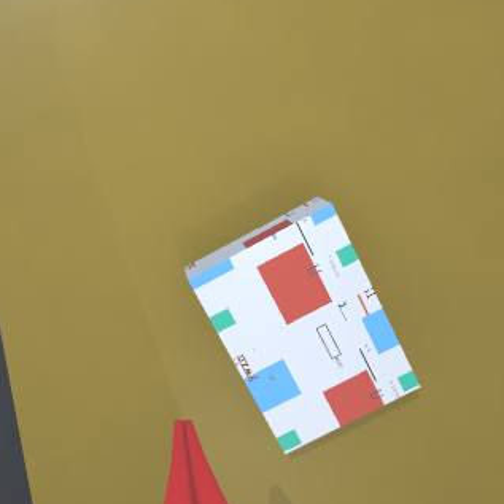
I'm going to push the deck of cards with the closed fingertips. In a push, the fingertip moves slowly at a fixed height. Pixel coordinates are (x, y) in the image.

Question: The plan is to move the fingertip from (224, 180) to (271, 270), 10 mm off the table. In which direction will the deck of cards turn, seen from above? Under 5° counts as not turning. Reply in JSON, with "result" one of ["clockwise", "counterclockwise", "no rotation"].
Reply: {"result": "no rotation"}
